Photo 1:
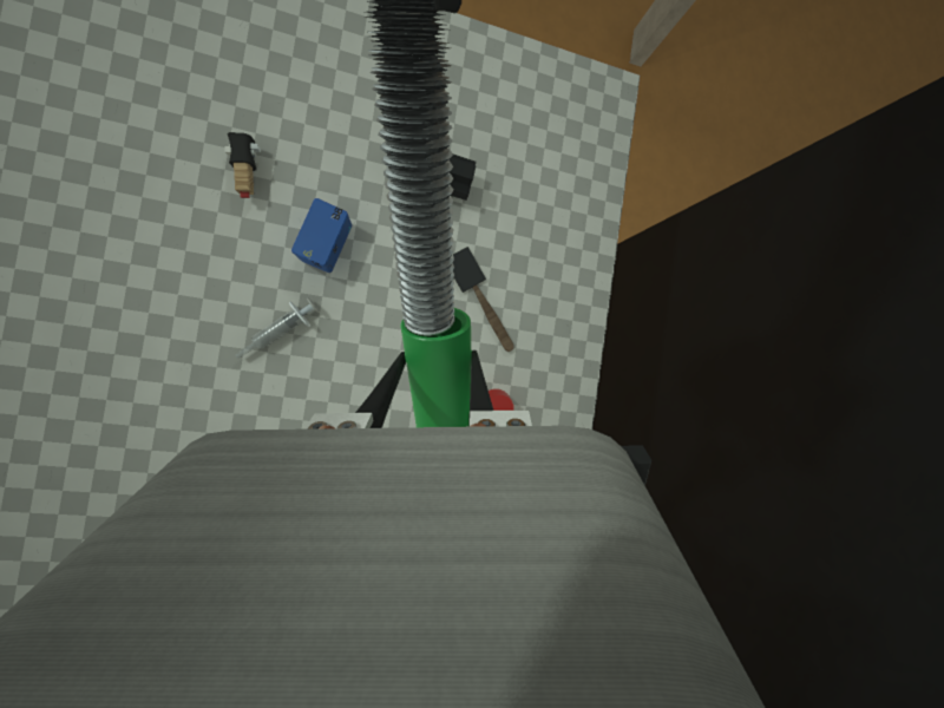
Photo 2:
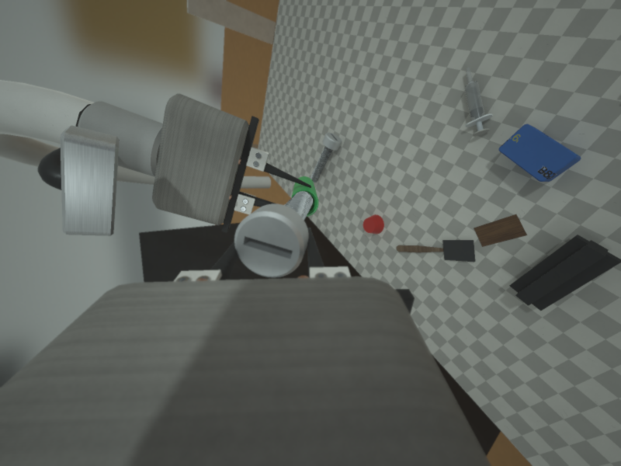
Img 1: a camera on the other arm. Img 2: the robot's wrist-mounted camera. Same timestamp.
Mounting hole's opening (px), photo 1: (435, 321)
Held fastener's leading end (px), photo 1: (429, 320)
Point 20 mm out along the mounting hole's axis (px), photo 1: (431, 273)
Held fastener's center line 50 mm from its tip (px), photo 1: (419, 185)
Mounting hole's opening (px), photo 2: (304, 203)
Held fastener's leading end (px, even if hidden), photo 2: (303, 200)
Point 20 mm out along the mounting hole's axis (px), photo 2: (304, 208)
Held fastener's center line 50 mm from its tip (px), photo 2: (292, 214)
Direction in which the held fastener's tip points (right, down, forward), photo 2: [0.13, -0.34, 0.93]
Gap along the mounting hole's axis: 2 mm
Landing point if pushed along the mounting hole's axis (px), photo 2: (303, 200)
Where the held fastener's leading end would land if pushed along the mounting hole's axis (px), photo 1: (429, 324)

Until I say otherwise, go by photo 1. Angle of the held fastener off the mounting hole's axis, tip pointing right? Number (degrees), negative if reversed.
-1.3

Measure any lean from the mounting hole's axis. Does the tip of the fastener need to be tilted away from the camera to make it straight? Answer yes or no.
no

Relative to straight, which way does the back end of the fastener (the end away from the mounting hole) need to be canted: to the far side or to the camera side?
Far side
